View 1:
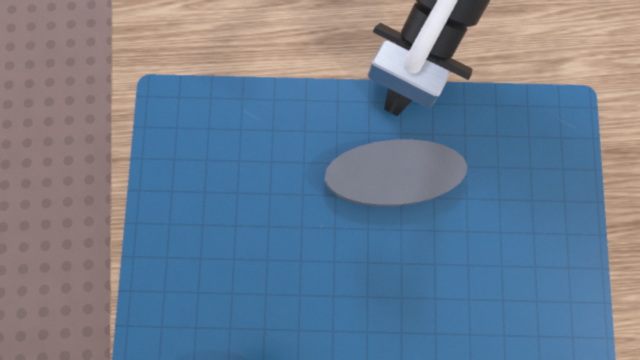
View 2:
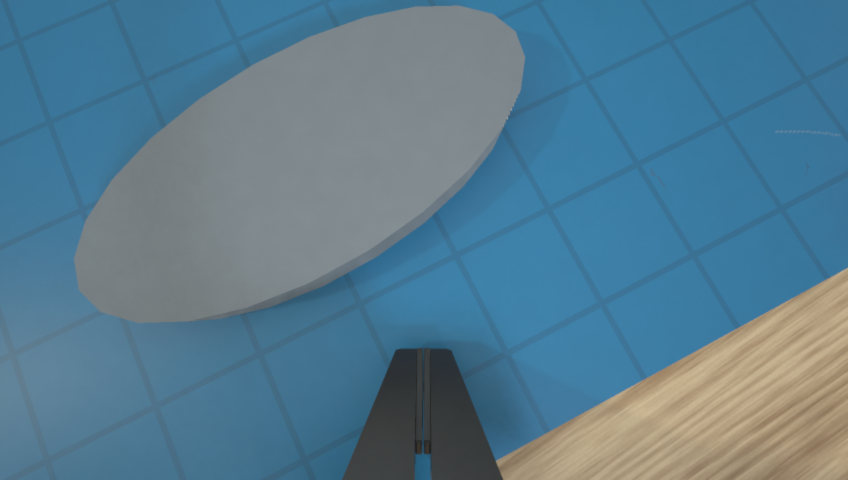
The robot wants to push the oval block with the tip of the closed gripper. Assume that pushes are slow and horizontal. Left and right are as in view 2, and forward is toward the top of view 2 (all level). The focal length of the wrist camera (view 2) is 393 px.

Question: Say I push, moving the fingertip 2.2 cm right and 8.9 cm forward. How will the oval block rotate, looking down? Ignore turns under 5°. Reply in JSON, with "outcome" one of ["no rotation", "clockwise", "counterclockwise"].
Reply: {"outcome": "counterclockwise"}

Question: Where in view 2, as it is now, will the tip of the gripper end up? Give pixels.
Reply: (491, 72)

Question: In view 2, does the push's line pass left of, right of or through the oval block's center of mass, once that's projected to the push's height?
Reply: Right of it
